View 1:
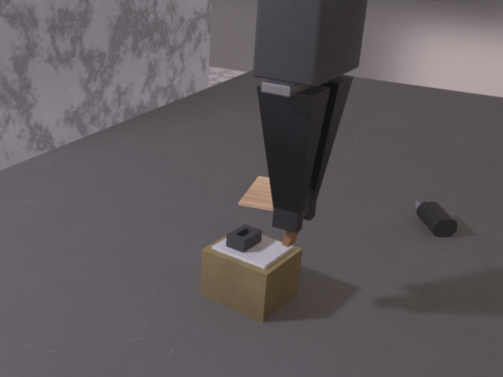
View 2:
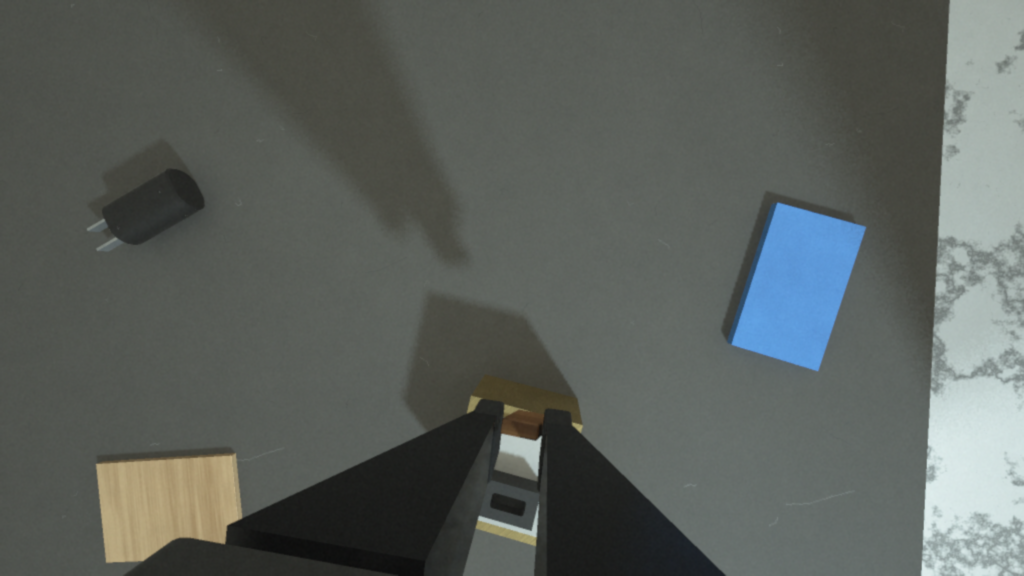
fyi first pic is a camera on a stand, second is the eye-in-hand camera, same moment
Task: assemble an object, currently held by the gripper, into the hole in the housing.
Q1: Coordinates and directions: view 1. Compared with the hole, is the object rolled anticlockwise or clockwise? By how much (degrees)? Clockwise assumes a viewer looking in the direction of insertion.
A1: Anticlockwise, 7°
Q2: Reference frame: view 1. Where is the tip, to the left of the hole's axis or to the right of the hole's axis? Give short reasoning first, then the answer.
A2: Tip at (288, 244), hole at (244, 232)
Gap along the axis ≈ 4.1 mm
Pushed straight in, it lands at (287, 249)
Its miss has a component of 44.4 px to the right
Scale that way ≈ 1.32 px/mm
Offset = 44.4 / 1.32 = 33.6 mm
Answer: Right
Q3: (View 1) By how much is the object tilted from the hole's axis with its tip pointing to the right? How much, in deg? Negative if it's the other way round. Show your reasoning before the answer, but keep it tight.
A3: Tip at (288, 244)
10 mm back along its center line: (292, 231)
If it were straight, that would be at (289, 231)
The difference has a component of 3.1 px to the right
At about 1.37 px/mm, that's 3.1 / 1.37 = 2.3 mm
Its tail end leans asin(2.3 / 10) = 13° that way, so its tip points to the left
Answer: -13
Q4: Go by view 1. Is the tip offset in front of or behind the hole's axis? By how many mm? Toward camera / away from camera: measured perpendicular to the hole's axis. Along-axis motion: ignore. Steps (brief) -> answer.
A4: View 1: tip at (288, 244), hole at (244, 232)
View 2: tip at (533, 419), hole at (507, 504)
Let g be the gap along the axis, d the offset away from view 1's camera, and s the offset to the right in view 1
s ≈ 33.5 mm
In view 1 it looks -6.6 mm out along the axis: 0.9 g + 0.44 d - 0.02 s = -6.6
In view 2 it looks 3.6 mm across the axis (right is positive): -0.88 d - 0.47 s = 3.6
Solving: g = 4.2 mm, d = -22.0 mm
Answer: In front, 22.0 mm
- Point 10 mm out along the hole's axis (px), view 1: (245, 220)
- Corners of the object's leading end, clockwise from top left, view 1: (282, 244), (288, 240), (294, 243), (287, 247)
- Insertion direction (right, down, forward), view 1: [-0.06, 0.92, 0.39]
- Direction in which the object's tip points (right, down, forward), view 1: [-0.29, 0.91, 0.29]
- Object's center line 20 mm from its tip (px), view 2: (522, 427)
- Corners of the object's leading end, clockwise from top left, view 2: (518, 410), (549, 416), (547, 428), (517, 422)
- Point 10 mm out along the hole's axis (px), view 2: (505, 518)
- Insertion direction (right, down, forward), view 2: [0.09, -0.01, 1.00]
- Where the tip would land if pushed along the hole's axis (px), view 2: (533, 416)
